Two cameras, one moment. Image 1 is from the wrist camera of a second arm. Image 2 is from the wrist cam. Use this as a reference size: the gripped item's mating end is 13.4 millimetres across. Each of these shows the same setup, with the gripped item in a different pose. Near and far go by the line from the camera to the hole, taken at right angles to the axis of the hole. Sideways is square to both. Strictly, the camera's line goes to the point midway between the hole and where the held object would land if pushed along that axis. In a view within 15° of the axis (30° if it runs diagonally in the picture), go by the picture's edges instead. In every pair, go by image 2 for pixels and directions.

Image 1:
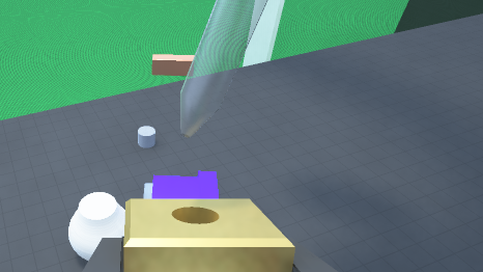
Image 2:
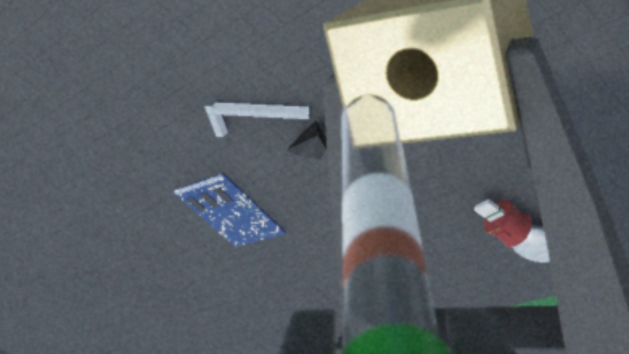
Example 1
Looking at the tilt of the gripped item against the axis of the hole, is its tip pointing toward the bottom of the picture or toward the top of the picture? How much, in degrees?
3° up
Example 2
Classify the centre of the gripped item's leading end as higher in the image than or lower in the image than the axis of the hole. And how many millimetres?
0.2 mm higher
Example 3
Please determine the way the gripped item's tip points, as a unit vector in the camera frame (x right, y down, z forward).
[-0.01, -0.32, 0.95]
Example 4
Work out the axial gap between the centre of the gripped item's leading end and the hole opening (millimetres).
27.3

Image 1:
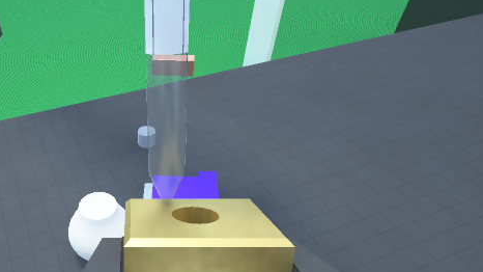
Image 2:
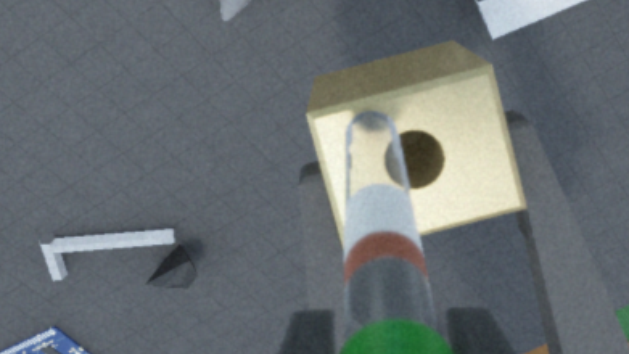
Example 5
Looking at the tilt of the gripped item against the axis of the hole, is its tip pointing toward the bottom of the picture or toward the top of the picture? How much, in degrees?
9° up
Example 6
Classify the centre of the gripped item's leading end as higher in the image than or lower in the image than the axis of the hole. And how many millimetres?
10.9 mm higher
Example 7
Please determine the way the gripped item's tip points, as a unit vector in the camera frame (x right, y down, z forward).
[-0.01, -0.26, 0.96]
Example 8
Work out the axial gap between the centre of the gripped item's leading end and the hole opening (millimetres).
0.4

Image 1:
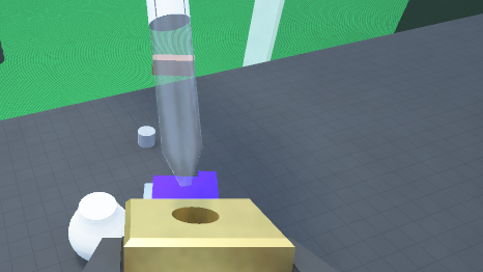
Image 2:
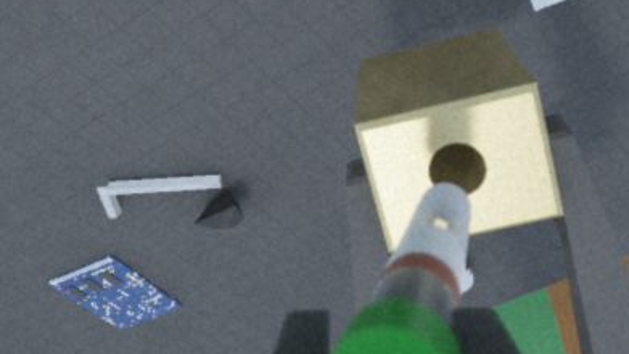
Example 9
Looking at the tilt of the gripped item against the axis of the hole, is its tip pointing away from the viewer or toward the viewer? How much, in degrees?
15° away
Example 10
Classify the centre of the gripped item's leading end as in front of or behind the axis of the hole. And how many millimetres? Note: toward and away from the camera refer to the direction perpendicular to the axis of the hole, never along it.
2.4 mm behind
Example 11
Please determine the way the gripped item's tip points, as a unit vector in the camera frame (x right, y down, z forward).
[0.20, -0.03, 0.98]
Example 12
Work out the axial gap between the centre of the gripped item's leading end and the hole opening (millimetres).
11.2

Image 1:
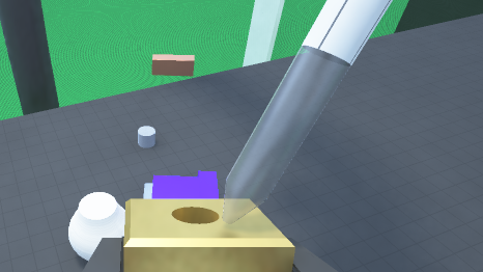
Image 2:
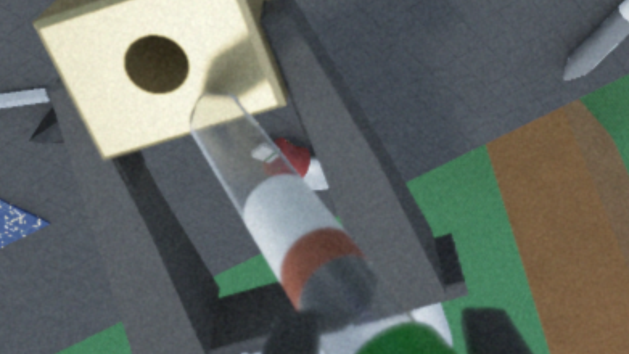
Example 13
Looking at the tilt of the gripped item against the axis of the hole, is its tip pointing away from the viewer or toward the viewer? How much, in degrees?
12° away
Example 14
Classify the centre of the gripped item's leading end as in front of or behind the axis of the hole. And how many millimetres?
2.7 mm behind
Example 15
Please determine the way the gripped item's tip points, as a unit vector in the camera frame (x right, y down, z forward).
[-0.43, -0.33, 0.84]
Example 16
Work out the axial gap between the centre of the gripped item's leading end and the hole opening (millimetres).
2.3

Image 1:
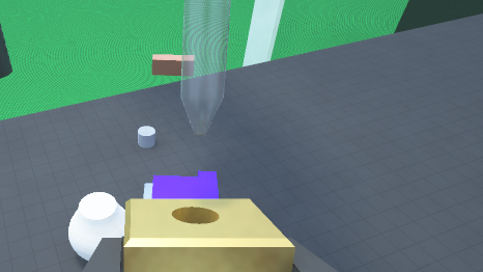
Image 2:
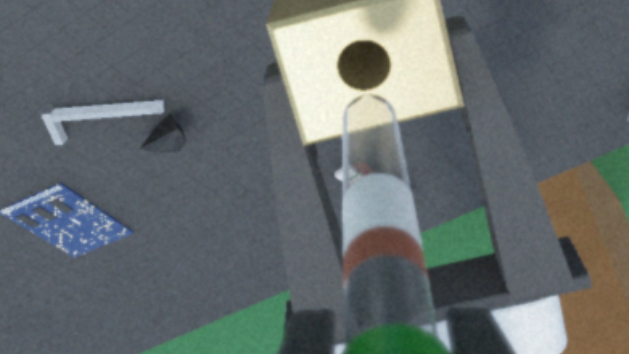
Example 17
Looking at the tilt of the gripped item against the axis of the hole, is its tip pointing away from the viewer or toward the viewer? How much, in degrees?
0°
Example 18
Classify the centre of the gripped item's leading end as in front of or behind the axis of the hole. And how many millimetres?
0.0 mm
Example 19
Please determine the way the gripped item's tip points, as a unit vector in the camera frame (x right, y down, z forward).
[-0.01, -0.32, 0.95]
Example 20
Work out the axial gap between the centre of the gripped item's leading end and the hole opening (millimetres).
27.7
